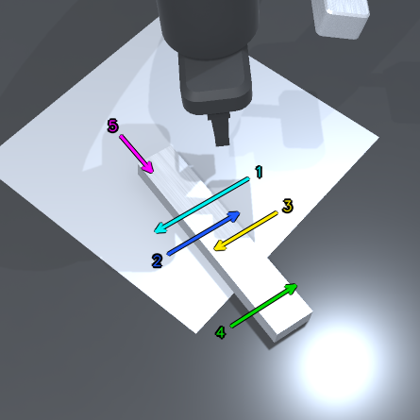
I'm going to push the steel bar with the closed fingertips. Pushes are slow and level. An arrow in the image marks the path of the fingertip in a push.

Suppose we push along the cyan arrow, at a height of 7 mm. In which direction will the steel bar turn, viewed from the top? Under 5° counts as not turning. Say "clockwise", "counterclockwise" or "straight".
counterclockwise
